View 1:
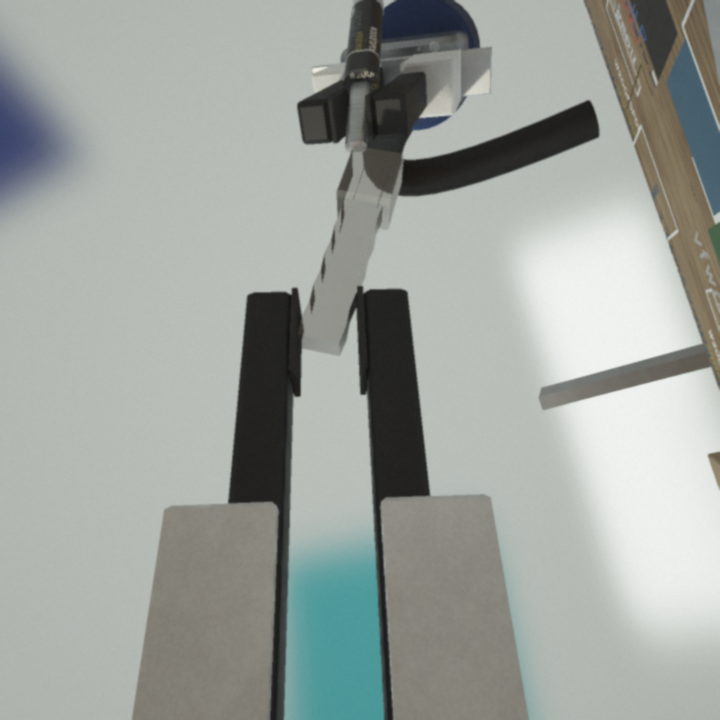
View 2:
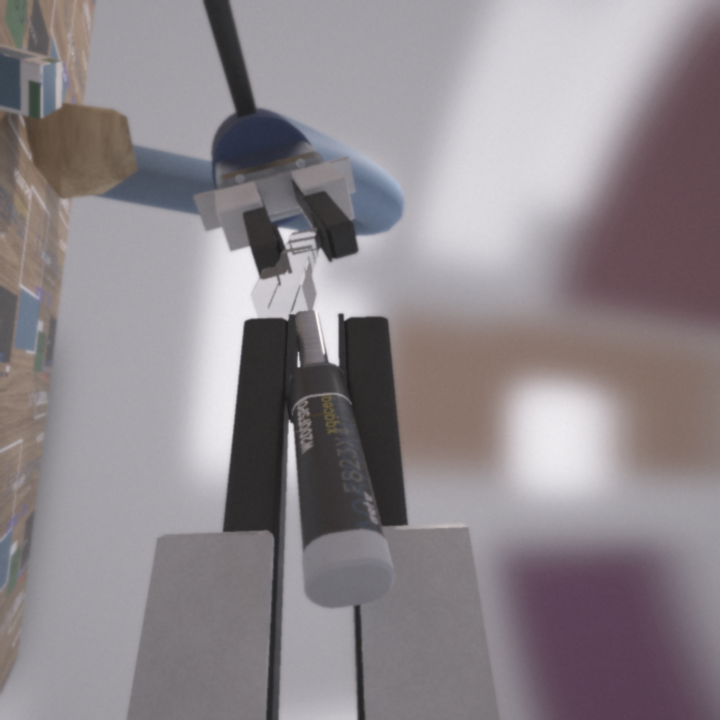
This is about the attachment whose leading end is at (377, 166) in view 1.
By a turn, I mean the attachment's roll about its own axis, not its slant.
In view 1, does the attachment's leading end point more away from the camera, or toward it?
Away
